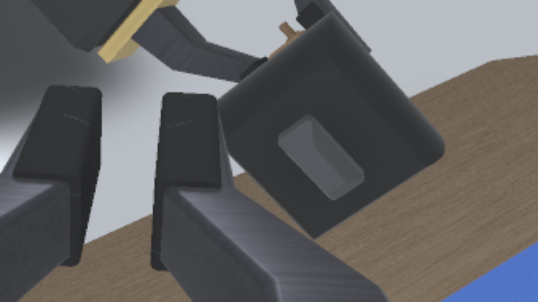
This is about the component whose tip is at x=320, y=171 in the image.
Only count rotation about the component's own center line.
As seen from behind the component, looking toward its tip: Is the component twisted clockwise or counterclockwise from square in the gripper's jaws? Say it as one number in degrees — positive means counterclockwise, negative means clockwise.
+7

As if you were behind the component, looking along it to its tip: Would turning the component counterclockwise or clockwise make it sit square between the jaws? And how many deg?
Clockwise, 7°

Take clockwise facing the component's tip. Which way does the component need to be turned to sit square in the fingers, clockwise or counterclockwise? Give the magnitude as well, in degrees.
Counterclockwise, 7°

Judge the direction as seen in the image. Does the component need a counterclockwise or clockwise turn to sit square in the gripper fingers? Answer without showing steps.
Counterclockwise
